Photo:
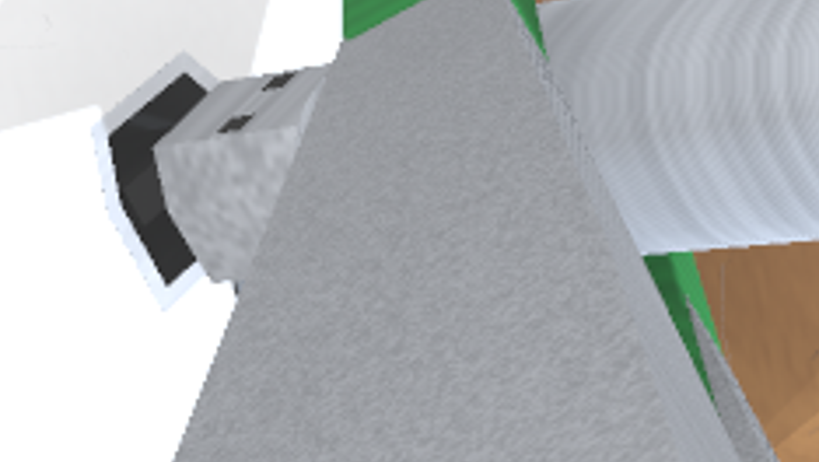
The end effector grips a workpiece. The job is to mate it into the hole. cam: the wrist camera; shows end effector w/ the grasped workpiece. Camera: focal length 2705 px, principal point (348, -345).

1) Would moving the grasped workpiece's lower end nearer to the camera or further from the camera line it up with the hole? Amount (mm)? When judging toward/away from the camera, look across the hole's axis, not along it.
0.4 mm nearer
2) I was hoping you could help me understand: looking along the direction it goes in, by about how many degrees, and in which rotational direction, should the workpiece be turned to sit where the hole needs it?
3.2° clockwise
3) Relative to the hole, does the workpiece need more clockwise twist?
Yes.
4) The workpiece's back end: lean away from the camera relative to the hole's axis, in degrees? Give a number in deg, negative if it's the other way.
0.5
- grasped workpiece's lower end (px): (220, 174)
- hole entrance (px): (183, 170)
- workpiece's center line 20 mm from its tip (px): (503, 136)
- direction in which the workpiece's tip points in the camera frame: [-0.67, 0.22, 0.71]
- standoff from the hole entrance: 2.4 mm
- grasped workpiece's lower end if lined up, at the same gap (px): (213, 165)
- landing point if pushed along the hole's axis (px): (190, 179)
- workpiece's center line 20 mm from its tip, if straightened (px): (499, 129)
